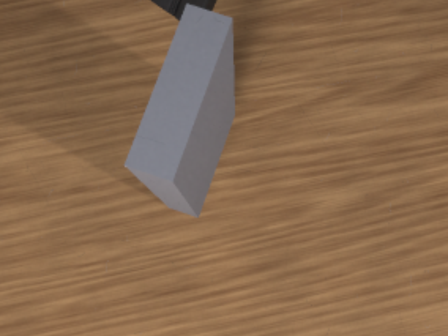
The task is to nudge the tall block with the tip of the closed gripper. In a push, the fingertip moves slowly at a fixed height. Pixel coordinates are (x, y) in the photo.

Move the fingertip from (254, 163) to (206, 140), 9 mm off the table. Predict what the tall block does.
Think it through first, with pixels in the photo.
In the photo, it goes mostly left.
The center of mass is at (193, 133). Projected to the push's height, it's at (201, 157).
The push's line passes above the center of mass.
Pushing left, above the center of mass, turns it counterclockwise.
Answer: It slides, and turns counterclockwise by about 40° (seen from above).
